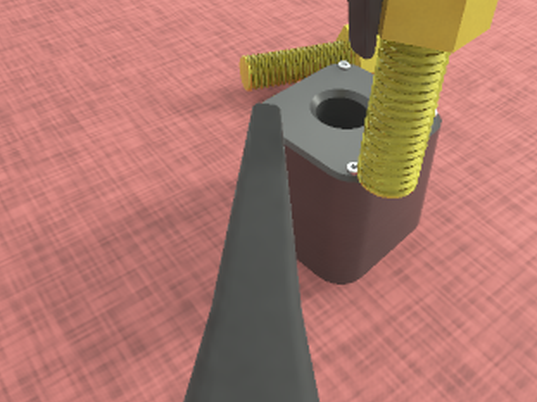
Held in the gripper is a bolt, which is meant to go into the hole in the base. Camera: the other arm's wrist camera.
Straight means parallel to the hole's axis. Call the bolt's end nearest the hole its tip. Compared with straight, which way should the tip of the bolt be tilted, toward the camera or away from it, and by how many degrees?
Toward the camera, 2°

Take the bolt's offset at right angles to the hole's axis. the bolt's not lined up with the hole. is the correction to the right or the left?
to the left

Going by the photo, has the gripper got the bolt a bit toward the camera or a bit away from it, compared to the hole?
A bit toward the camera, 38 mm.

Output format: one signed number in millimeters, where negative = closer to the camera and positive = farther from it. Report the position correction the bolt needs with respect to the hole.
38

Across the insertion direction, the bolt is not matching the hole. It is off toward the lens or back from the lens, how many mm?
Toward the lens, 38 mm.

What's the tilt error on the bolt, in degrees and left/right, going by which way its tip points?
2° left
